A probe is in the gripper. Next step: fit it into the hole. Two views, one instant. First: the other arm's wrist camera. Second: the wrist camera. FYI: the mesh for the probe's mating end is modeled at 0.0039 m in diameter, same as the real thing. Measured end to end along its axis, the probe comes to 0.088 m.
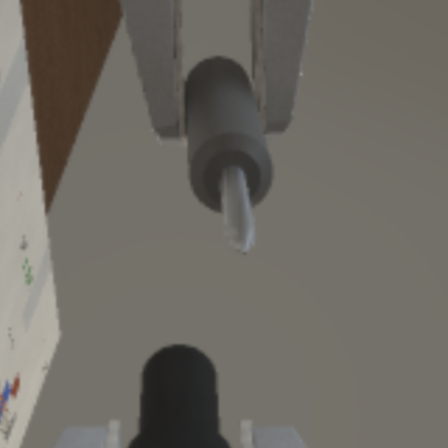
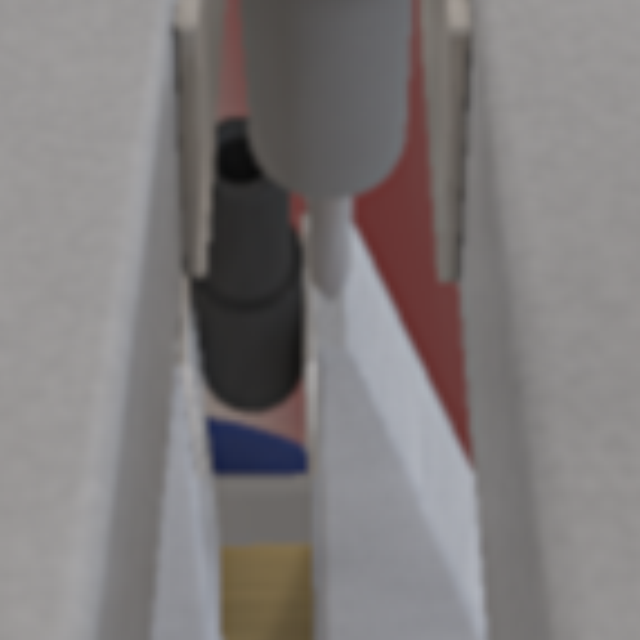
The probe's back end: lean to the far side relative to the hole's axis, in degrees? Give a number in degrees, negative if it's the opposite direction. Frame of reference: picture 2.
0
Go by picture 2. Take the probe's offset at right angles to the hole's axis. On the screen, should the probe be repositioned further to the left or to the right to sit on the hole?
It should be repositioned further to the left.
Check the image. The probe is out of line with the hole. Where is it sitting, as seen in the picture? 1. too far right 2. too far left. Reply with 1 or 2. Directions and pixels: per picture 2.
1
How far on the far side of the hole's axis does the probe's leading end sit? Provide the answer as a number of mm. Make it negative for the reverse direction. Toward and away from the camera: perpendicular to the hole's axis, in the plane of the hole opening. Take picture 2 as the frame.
-16.1
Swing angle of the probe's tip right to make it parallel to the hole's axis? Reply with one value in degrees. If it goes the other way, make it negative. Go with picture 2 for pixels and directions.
-1
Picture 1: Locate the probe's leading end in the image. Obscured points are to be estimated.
(243, 252)
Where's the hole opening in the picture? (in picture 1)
(179, 377)
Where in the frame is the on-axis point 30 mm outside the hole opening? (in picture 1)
(179, 289)
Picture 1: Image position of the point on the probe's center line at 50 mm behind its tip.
(226, 143)
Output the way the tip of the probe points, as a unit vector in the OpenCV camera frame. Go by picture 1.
[0.01, 0.48, -0.88]
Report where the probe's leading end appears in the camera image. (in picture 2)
(329, 298)
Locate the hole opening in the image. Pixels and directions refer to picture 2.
(240, 157)
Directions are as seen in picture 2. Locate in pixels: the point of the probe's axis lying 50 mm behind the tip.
(325, 20)
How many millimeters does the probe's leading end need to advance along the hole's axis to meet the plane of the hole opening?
2.9 mm
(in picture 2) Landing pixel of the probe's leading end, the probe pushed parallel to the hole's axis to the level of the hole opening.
(329, 310)
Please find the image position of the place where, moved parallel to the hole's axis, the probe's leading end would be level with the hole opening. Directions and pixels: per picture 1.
(245, 261)
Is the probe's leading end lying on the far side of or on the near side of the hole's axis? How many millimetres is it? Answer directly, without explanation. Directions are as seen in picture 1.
near side, 15.5 mm
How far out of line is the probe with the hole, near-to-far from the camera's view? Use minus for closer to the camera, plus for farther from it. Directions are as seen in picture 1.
-15.5 mm
